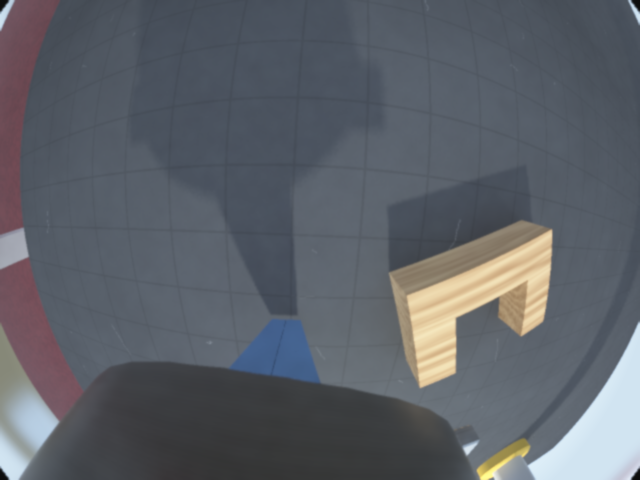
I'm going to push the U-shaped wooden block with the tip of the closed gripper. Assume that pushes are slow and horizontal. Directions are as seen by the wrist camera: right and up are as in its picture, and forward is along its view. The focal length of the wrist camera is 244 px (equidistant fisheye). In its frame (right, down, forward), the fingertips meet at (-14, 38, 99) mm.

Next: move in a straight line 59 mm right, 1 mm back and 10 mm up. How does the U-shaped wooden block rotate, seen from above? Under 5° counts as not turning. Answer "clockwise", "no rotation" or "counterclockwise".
no rotation

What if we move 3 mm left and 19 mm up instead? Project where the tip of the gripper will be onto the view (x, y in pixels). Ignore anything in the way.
(278, 285)

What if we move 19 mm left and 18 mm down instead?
(248, 361)

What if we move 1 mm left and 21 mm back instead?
(277, 349)
